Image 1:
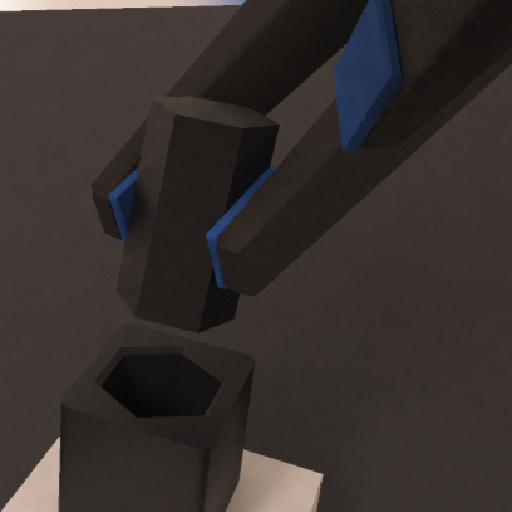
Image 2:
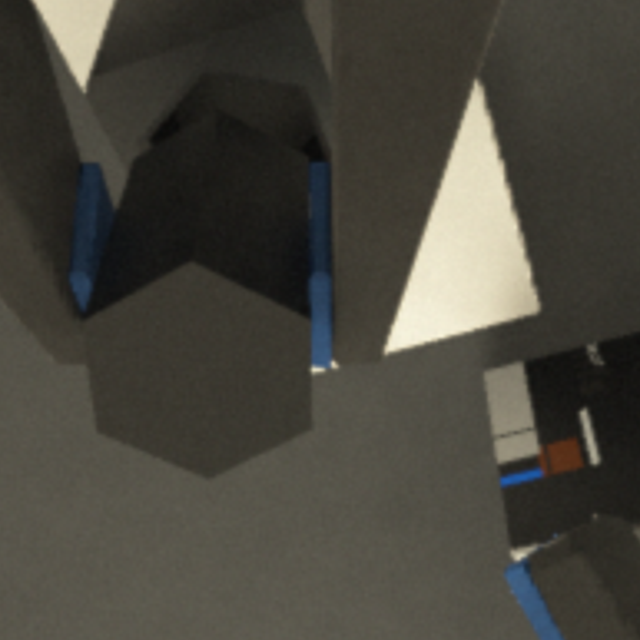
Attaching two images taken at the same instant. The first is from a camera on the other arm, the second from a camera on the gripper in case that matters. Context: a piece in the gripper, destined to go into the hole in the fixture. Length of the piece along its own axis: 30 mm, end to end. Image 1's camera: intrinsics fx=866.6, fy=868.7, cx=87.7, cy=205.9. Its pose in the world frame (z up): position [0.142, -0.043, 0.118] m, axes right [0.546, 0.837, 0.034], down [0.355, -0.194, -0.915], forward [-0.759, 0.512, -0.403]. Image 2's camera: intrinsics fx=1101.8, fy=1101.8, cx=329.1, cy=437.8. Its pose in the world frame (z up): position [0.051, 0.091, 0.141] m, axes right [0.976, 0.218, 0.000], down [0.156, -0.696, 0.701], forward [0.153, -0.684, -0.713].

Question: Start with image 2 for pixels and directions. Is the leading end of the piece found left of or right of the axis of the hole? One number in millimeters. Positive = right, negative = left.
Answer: -1.1
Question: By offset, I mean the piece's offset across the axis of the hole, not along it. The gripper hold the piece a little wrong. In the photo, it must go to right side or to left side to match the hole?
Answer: Right side
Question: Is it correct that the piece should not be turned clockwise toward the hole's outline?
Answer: Yes
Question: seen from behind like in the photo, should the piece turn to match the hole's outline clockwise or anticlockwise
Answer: anticlockwise
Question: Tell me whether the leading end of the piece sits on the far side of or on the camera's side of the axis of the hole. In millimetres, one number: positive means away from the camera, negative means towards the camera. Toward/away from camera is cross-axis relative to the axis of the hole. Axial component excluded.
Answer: -2.3
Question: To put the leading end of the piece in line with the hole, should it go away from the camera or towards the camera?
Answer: Away
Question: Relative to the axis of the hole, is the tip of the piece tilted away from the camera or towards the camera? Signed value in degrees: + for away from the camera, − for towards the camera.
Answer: +9
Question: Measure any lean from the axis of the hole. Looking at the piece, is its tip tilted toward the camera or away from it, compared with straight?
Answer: away
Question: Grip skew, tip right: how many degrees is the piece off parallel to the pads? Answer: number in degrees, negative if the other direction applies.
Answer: -1
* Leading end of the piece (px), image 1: (174, 304)
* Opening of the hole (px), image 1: (162, 379)
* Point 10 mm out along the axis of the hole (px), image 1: (166, 324)
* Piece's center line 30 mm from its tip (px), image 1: (214, 114)
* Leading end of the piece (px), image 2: (223, 204)
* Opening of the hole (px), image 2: (239, 160)
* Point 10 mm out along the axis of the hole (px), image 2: (234, 213)
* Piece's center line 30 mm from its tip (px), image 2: (201, 374)
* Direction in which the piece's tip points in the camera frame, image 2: [-0.02, -0.58, 0.81]
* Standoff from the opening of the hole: 12.2 mm
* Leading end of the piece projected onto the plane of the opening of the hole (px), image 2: (231, 139)
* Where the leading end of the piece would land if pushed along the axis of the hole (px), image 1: (168, 371)
